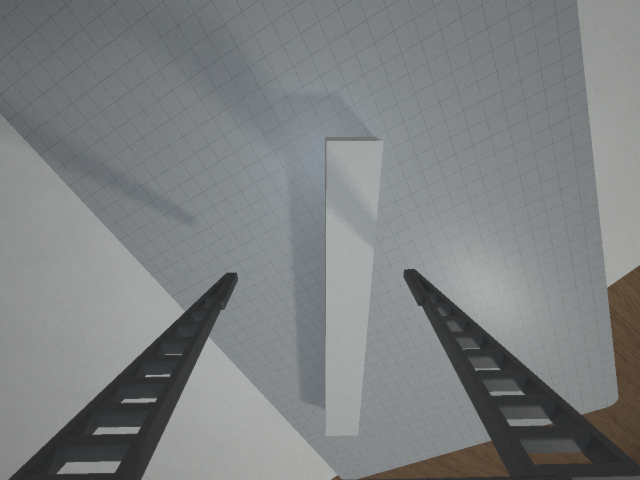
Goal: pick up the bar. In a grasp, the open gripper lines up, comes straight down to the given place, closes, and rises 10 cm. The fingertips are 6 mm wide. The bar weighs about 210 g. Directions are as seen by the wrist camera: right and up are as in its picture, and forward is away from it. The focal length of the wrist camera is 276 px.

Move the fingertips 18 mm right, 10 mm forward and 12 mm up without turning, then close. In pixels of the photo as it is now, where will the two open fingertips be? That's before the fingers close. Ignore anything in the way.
(268, 257) and (425, 254)

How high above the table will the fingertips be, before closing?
19 mm

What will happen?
It's held firmly, and lifts cleanly.
